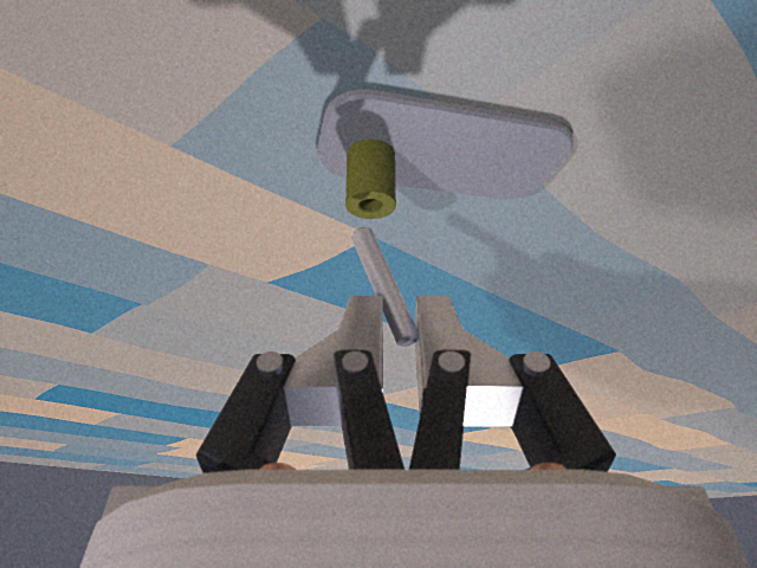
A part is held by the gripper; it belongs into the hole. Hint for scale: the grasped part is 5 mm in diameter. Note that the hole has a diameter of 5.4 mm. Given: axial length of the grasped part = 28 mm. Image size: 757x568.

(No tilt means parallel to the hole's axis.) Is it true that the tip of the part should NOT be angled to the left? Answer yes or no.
yes
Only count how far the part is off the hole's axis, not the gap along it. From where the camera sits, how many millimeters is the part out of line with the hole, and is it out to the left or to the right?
2.2 mm, to the left
